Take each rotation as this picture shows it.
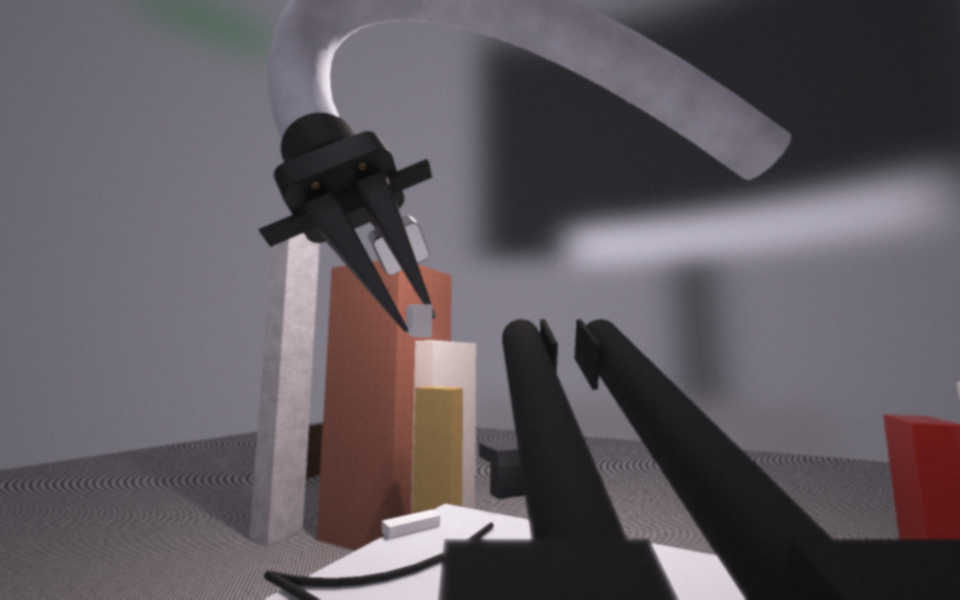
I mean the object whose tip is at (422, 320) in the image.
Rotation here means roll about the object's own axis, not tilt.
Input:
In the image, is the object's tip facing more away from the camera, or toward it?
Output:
Toward
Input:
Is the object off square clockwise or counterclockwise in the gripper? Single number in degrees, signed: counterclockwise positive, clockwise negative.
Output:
-28.6
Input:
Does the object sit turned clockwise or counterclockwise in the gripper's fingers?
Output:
Clockwise
